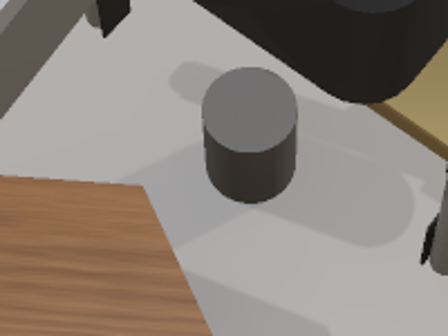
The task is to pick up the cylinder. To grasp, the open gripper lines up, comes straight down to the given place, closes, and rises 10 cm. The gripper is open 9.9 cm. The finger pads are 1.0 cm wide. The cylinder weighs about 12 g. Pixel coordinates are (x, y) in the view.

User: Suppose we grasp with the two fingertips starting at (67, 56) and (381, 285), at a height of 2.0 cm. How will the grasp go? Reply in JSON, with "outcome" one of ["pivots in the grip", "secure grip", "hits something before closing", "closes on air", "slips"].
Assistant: {"outcome": "slips"}
